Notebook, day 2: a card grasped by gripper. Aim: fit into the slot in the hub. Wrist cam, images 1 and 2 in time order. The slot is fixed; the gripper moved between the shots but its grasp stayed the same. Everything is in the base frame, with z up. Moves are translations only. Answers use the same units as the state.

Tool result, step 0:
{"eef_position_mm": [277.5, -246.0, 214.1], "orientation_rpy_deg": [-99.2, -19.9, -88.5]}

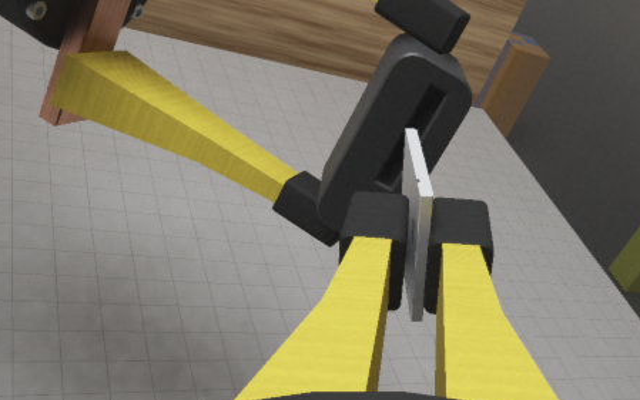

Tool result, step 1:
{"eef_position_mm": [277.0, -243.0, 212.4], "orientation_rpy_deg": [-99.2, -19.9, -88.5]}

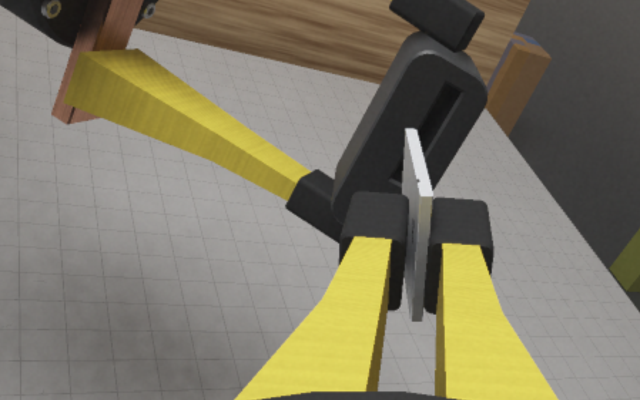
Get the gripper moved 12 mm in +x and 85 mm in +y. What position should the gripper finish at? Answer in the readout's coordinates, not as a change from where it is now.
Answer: [289.0, -158.0, 212.4]
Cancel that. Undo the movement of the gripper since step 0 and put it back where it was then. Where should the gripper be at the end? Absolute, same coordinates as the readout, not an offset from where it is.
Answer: [277.5, -246.0, 214.1]
